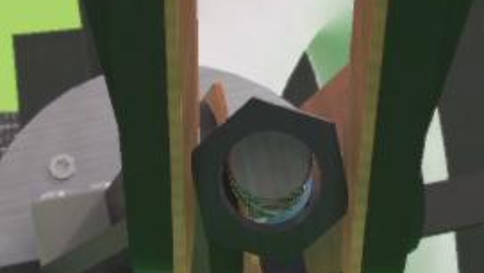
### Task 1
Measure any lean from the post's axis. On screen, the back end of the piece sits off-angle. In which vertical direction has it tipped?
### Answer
Down
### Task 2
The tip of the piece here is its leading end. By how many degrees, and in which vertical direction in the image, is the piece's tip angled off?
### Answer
11° up
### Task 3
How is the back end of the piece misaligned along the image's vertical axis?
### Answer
Tilted down
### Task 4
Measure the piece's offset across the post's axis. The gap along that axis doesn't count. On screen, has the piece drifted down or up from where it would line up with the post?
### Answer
Down
